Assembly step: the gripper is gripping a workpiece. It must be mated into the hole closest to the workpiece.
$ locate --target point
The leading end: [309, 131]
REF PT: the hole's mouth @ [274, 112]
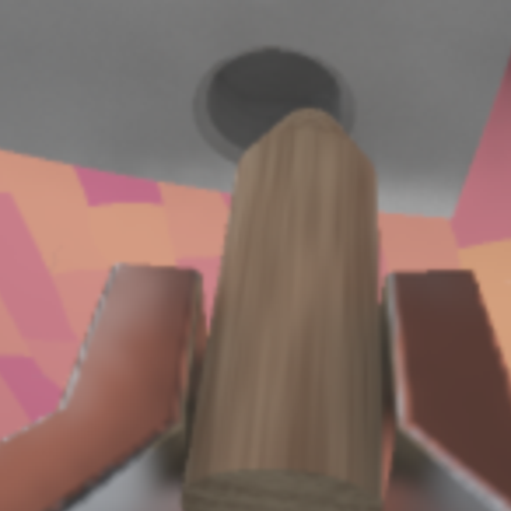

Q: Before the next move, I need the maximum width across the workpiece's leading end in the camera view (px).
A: 58 px

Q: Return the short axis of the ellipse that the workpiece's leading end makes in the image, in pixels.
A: 44 px

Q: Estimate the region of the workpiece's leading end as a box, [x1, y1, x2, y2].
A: [280, 109, 338, 153]

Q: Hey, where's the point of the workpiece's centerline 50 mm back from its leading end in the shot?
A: [284, 473]

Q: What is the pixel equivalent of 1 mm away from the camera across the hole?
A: 6.0

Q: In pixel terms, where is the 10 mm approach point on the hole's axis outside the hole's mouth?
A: [271, 162]

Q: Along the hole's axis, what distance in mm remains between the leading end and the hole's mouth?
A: 2 mm

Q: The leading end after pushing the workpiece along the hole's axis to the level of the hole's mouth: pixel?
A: [309, 121]

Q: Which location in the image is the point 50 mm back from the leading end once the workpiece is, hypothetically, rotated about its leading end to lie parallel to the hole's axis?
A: [311, 473]

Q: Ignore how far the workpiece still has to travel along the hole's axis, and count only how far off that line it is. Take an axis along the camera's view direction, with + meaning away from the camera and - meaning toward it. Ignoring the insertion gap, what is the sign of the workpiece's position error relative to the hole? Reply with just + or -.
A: +

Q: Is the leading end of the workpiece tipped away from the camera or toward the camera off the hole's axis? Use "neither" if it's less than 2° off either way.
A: neither

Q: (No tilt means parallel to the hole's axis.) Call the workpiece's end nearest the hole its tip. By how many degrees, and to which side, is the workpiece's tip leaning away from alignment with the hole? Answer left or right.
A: 3 degrees, right

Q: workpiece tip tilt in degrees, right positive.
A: 3
